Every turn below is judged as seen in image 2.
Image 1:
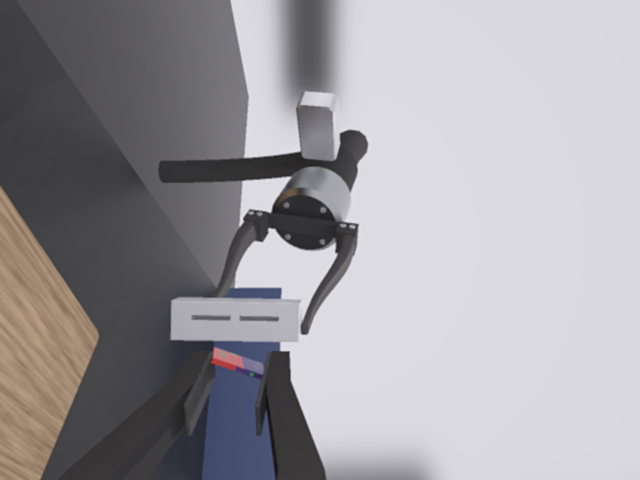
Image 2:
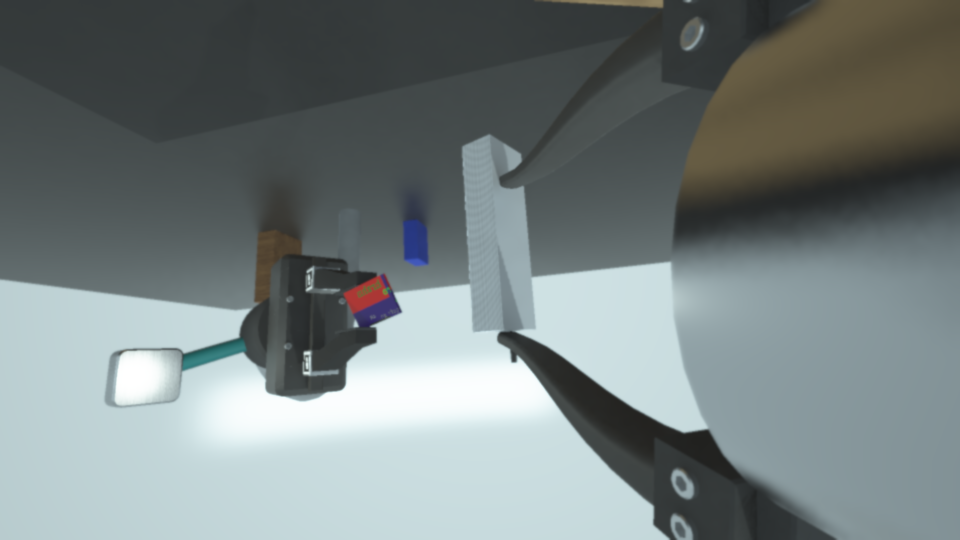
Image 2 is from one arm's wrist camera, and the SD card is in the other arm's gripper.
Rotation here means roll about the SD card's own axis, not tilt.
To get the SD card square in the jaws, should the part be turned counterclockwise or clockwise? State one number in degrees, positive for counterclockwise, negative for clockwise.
-21

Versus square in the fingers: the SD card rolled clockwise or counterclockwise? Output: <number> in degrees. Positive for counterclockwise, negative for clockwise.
+21
